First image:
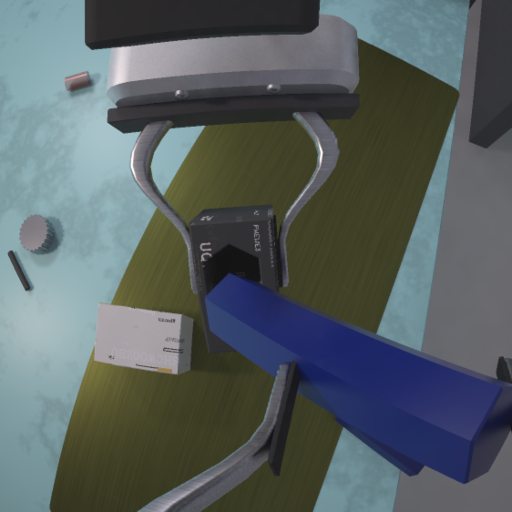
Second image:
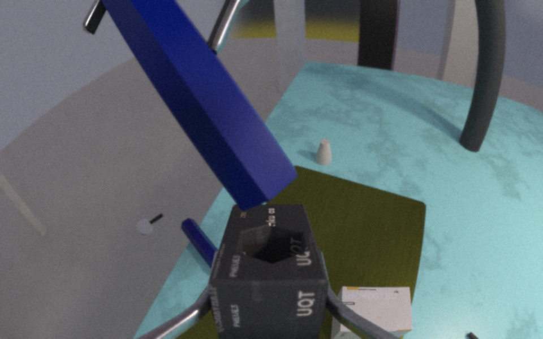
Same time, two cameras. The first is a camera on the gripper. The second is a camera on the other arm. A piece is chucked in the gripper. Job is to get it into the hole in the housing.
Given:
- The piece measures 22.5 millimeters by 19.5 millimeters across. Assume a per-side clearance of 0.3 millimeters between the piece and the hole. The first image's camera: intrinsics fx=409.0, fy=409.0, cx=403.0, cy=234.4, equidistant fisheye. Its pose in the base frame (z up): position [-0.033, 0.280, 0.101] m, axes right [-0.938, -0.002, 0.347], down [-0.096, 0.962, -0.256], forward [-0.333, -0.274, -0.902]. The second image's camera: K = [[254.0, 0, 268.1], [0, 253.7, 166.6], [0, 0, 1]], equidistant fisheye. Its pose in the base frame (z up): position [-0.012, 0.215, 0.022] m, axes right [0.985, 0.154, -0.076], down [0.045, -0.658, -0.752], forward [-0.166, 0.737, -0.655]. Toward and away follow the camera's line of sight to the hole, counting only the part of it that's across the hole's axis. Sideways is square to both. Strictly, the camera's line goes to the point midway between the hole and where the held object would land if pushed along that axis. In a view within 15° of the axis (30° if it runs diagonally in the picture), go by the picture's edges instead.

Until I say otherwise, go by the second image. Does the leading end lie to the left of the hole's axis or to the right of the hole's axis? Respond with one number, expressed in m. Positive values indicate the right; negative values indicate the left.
-0.0006
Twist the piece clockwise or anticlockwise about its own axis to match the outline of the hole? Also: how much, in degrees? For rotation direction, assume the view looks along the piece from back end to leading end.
0°
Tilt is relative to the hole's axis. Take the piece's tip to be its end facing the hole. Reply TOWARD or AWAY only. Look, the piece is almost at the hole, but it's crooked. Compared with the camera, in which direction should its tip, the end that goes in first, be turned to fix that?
AWAY
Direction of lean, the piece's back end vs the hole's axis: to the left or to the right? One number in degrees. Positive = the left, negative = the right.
+34
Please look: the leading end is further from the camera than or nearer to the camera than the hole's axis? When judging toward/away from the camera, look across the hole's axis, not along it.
further
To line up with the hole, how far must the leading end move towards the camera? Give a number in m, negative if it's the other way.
+0.0050
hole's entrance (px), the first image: (232, 276)
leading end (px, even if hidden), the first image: (232, 305)
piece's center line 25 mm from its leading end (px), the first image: (276, 330)
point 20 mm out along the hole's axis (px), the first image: (227, 295)
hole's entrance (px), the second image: (271, 240)
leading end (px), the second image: (270, 188)
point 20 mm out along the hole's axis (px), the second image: (272, 180)
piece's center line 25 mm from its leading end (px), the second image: (222, 121)
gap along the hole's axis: 0.0157 m
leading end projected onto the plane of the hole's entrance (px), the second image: (270, 233)
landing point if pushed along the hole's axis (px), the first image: (235, 289)
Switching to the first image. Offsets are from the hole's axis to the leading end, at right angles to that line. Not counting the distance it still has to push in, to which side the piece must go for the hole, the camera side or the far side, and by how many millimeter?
To the camera side, 4.5 mm.
